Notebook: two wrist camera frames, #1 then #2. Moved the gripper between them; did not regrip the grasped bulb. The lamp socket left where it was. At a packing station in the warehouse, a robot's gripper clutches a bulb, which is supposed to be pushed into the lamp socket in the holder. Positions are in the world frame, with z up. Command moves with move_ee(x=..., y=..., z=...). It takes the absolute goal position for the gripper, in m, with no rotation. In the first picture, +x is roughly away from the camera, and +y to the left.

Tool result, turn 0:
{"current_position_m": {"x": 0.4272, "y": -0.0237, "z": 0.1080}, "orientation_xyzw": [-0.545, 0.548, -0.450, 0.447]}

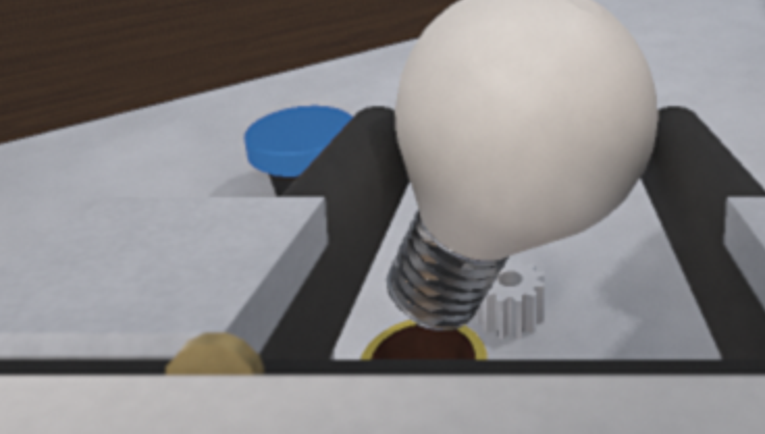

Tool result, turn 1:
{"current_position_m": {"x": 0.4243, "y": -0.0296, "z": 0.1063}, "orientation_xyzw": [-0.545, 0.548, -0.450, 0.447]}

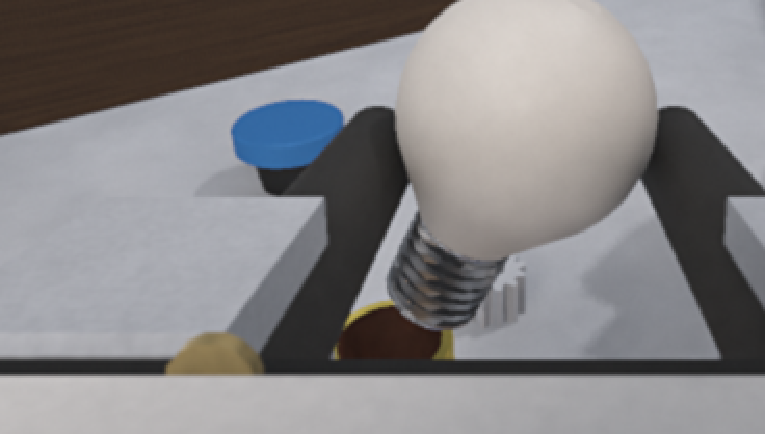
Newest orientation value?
[-0.545, 0.548, -0.450, 0.447]
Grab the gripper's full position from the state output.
{"x": 0.4243, "y": -0.0296, "z": 0.1063}
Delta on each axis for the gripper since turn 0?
{"x": -0.0029, "y": -0.0059, "z": -0.0017}
